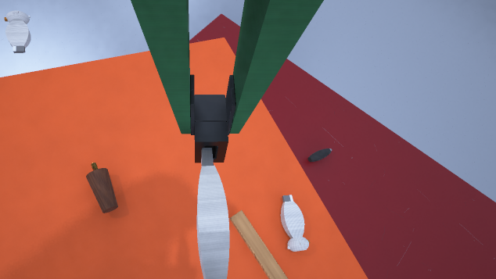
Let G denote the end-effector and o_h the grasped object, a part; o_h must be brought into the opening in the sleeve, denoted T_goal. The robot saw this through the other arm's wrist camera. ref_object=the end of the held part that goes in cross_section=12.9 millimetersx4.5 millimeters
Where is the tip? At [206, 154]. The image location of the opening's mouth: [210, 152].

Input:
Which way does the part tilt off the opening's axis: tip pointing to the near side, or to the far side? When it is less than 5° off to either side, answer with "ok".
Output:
ok
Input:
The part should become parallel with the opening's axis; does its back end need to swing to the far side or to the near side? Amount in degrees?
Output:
Far side, 2°
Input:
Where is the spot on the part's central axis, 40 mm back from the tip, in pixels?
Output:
[213, 250]
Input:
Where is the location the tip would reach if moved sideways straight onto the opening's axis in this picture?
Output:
[210, 153]
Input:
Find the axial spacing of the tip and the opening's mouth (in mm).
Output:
0.4 mm
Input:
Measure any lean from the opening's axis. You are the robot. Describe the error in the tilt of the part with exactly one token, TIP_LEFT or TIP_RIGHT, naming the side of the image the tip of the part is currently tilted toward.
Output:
TIP_LEFT
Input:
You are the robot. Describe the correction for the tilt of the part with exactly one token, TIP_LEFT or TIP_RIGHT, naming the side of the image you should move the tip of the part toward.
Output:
TIP_RIGHT
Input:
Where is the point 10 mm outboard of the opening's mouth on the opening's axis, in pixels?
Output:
[211, 174]
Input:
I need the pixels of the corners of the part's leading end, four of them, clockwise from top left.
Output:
[201, 147], [211, 147], [210, 159], [201, 160]
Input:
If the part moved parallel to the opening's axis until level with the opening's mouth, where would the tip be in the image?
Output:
[206, 153]
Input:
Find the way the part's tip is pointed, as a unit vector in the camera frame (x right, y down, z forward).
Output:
[-0.09, -0.87, 0.48]
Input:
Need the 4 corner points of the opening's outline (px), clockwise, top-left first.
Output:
[205, 146], [217, 146], [215, 158], [204, 159]
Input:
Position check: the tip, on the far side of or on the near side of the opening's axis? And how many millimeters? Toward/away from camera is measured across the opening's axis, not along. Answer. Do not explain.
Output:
Far side, 0.2 mm
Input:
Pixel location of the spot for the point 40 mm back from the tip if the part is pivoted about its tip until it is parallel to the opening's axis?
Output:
[209, 250]
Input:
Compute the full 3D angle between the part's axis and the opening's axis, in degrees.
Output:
3°
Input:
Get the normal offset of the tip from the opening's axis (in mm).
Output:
1.9 mm
